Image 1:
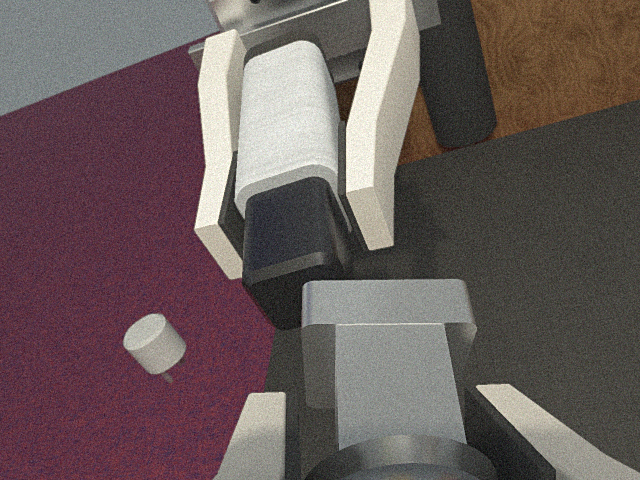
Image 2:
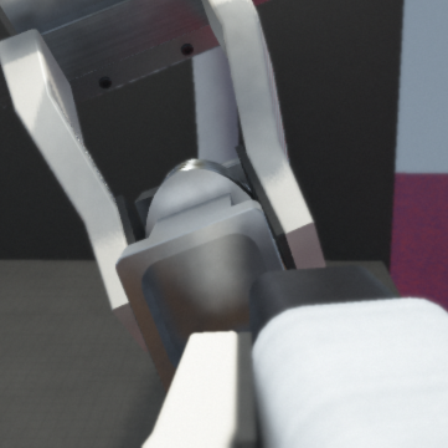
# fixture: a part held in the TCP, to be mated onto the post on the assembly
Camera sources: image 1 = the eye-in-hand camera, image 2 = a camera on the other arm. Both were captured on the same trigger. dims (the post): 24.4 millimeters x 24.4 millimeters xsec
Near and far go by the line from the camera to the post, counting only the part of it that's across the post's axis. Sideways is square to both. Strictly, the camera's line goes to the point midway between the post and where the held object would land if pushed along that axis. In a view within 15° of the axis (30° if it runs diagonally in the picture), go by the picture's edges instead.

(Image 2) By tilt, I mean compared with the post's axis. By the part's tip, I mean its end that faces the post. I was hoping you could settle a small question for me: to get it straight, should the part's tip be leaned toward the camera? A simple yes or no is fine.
No
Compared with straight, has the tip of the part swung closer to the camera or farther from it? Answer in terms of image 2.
closer
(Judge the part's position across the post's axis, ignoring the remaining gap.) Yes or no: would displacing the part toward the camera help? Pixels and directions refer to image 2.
No
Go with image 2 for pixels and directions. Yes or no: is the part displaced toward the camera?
Yes
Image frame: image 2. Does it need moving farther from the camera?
Yes.
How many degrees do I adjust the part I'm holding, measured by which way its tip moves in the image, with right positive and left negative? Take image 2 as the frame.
4°
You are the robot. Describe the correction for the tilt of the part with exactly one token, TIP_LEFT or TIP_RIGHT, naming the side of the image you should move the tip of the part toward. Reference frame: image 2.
TIP_RIGHT
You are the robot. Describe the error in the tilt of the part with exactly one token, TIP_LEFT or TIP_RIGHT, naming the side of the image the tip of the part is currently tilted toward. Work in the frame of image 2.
TIP_LEFT
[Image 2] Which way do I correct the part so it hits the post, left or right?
right
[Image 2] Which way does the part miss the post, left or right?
left
